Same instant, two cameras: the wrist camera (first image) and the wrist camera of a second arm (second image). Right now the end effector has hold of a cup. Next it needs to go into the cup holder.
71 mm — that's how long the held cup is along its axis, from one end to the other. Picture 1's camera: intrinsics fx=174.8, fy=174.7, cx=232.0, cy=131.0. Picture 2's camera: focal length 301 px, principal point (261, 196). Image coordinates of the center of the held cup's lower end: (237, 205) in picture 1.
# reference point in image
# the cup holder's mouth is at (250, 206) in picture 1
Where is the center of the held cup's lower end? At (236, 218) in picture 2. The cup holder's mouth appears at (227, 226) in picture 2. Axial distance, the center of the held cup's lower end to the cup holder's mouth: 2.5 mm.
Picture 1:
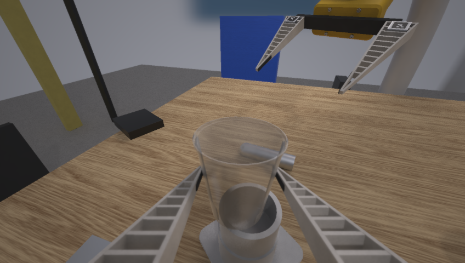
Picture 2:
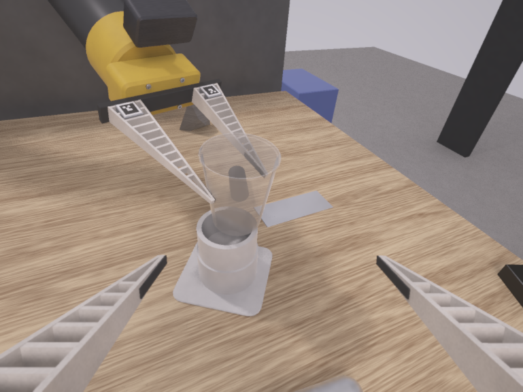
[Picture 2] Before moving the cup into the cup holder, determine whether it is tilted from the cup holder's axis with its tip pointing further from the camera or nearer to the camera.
Further
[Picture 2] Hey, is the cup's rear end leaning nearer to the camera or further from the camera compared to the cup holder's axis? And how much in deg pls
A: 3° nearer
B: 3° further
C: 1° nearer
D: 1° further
A
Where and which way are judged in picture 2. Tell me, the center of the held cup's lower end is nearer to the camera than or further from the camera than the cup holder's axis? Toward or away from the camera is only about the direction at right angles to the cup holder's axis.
Further
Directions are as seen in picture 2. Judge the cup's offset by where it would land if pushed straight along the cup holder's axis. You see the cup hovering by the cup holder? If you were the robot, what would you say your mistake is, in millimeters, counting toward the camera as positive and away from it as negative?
-8 mm
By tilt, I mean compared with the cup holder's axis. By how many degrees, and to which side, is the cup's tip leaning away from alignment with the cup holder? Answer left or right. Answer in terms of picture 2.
2 degrees, left
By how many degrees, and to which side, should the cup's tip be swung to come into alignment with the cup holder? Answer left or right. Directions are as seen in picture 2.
2 degrees, right
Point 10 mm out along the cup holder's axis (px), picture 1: (250, 199)
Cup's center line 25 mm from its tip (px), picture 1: (238, 184)
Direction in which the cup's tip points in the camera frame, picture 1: [-0.02, 0.88, 0.47]
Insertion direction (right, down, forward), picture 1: [-0.01, 0.85, 0.53]
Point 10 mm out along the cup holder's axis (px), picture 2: (227, 218)
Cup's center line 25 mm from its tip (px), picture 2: (237, 197)
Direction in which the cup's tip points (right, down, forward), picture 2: [-0.09, 0.75, 0.66]
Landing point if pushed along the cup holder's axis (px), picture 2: (236, 220)
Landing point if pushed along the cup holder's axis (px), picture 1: (237, 207)
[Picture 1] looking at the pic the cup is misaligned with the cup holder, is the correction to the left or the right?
to the right
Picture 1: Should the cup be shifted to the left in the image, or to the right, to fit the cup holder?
It should be shifted to the right.
